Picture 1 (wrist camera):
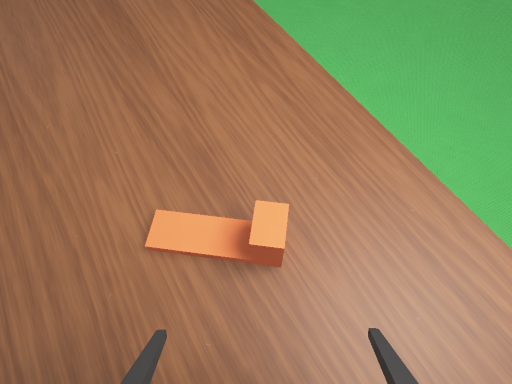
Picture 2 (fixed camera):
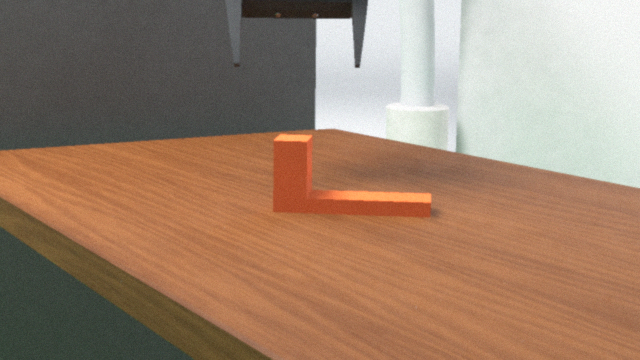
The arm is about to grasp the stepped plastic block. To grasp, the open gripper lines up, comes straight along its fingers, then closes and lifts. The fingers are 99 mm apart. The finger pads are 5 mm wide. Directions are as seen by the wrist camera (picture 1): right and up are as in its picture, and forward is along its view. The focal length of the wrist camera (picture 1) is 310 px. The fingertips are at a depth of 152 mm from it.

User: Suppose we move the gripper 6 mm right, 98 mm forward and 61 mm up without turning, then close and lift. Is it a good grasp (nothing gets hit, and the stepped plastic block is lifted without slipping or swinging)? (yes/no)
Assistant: yes

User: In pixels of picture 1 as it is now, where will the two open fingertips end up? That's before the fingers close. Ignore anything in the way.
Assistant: (208, 202) and (331, 200)

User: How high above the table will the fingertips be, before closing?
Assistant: 49 mm
